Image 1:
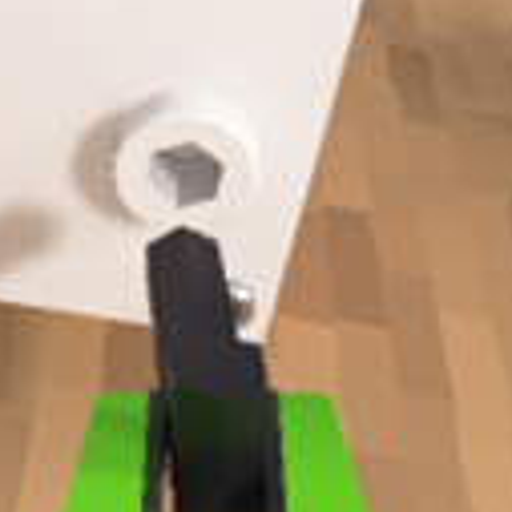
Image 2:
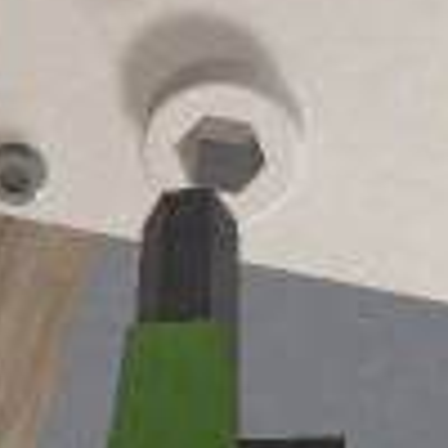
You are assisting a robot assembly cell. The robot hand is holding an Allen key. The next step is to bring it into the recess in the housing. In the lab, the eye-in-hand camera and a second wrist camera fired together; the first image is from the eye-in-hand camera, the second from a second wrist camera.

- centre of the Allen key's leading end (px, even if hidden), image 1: (181,258)
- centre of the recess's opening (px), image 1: (184,175)
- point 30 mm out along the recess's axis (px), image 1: (179,353)
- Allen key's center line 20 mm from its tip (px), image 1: (200,374)
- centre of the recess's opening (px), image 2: (220,155)
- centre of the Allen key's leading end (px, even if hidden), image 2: (190,219)
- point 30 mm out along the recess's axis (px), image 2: (189,324)
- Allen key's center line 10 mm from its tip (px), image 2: (188,287)
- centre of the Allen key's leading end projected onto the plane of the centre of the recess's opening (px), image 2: (203,154)
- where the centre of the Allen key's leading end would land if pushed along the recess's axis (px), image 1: (183,188)
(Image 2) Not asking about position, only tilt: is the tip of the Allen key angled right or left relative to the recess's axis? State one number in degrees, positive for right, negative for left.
-6
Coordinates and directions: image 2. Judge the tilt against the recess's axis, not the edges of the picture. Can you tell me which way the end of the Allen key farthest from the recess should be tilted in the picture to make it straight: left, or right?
Left
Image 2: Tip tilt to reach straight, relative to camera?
5° away from the camera.
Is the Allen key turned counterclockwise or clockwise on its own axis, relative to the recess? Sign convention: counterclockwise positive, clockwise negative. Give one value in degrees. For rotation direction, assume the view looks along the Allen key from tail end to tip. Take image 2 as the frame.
12
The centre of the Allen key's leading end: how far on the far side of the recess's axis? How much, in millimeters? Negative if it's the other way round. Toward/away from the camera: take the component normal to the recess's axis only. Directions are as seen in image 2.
0.3
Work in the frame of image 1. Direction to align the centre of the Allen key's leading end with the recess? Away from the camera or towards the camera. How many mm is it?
1.7 mm towards
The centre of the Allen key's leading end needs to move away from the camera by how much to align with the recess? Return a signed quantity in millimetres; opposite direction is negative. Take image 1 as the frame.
-1.7
